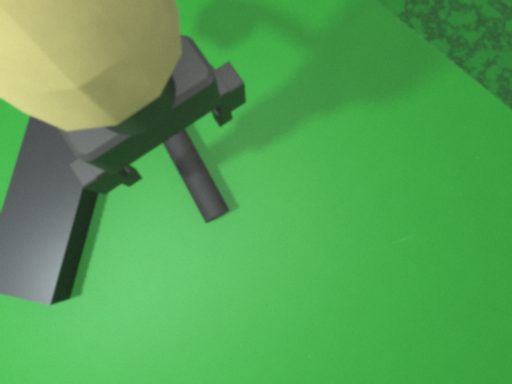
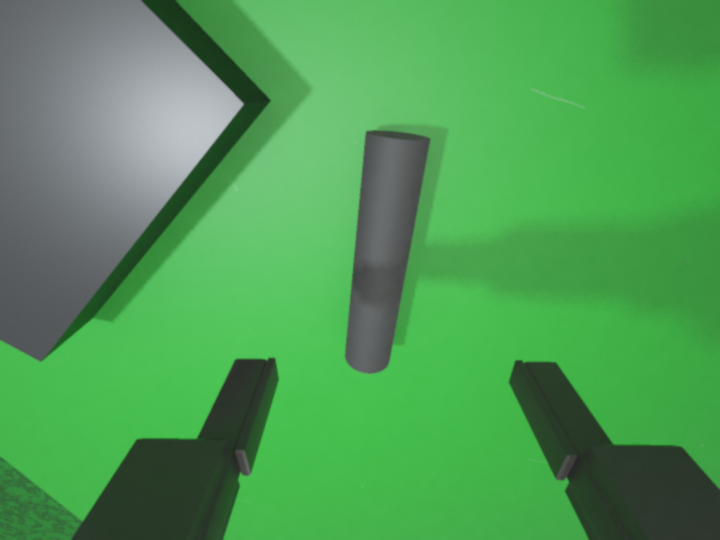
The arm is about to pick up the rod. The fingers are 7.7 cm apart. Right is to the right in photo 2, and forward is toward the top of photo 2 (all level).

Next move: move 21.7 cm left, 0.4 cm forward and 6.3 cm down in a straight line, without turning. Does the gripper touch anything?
Yes.
